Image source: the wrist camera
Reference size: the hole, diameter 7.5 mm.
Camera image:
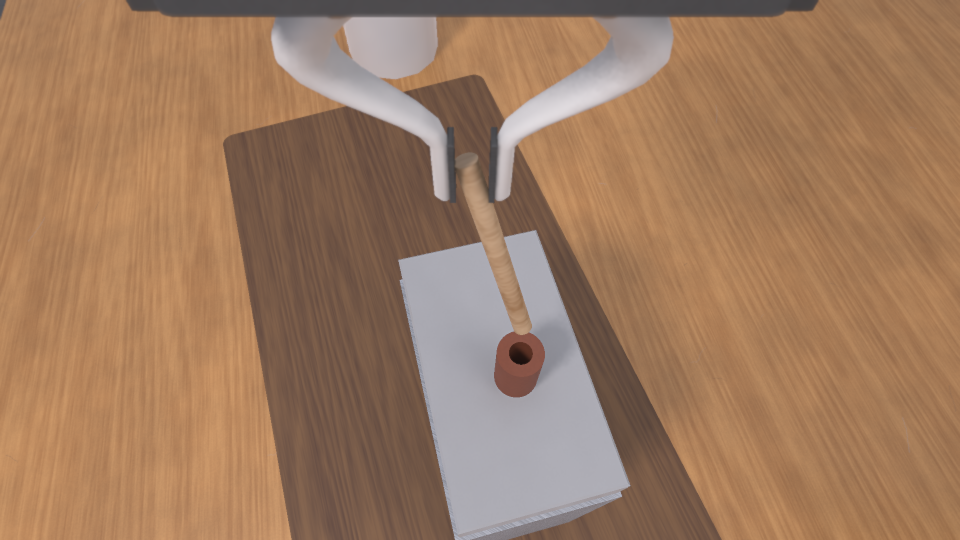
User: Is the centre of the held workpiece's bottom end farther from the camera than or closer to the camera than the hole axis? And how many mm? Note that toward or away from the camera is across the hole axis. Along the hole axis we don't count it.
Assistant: Farther, 3.4 mm

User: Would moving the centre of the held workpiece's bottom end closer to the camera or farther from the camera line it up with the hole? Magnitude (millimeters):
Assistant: Closer, 3.4 mm

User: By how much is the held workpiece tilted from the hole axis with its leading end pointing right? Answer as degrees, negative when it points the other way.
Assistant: +19

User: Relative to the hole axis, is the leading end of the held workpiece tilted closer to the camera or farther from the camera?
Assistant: Closer

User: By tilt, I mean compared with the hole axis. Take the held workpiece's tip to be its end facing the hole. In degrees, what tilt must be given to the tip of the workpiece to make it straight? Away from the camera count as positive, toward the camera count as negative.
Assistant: +11°
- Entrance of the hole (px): (520,353)
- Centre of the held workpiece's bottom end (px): (522,327)
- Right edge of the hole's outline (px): (532,356)
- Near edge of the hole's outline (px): (518,364)
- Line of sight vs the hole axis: 21°
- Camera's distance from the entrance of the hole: 17.2 cm
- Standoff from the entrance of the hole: 12.5 mm
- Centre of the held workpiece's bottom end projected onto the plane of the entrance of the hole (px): (519,342)
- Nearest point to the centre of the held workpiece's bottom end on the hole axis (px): (524,338)
